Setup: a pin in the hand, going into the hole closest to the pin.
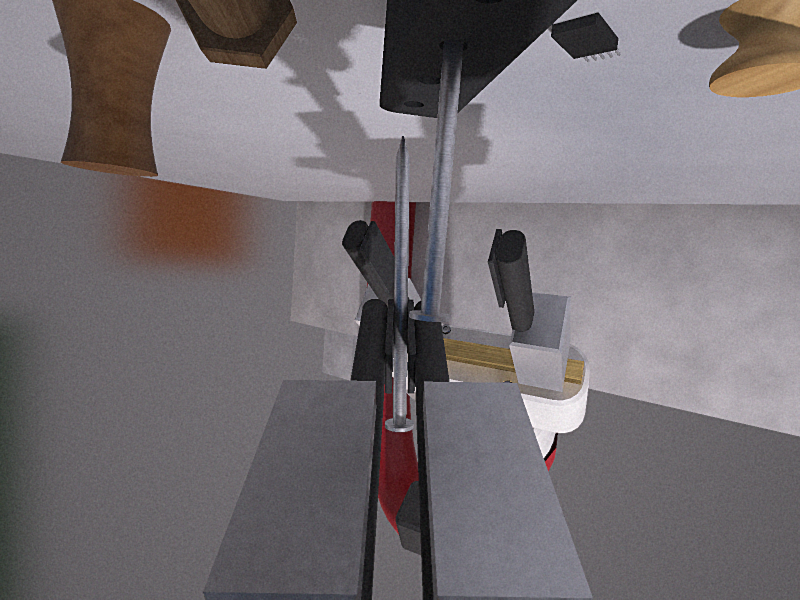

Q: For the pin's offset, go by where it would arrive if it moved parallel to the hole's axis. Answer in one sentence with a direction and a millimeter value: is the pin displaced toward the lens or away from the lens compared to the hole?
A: It is displaced 2 mm toward the lens.

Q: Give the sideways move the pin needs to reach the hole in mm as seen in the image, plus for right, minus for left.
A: +2 mm

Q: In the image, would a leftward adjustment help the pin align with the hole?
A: No

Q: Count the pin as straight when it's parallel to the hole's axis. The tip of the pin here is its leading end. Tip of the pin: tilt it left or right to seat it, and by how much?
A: Right by 4°
